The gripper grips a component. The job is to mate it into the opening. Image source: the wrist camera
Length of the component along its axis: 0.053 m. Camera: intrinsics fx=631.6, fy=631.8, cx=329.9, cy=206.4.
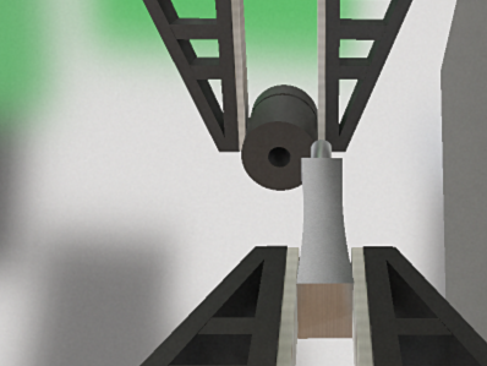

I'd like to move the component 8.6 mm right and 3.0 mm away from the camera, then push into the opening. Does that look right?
Not yet. That move goes the wrong way. Shift the component 8.6 mm left and 3.0 mm away from the camera. Then push it straight in.
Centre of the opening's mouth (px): [279, 157]
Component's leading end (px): [321, 148]
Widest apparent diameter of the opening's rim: 23 px
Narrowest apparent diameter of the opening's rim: 20 px
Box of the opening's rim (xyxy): [268, 146, 290, 167]
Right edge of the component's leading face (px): [331, 149]
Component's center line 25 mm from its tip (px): [322, 208]
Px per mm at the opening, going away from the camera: 4.3
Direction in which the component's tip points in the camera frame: [-0.02, -0.50, 0.87]
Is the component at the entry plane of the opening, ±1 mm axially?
Yes
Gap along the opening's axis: 0.7 mm
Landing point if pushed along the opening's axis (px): [321, 147]
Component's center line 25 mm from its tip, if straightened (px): [321, 208]
